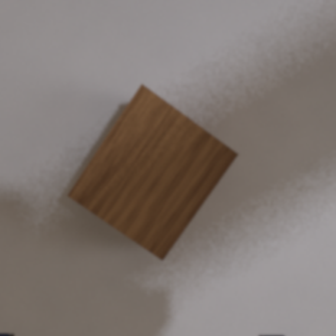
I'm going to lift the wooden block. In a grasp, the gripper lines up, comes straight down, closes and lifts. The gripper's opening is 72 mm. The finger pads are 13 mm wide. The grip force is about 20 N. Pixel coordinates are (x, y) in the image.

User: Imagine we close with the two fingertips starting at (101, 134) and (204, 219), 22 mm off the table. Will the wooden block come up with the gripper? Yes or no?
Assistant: Yes
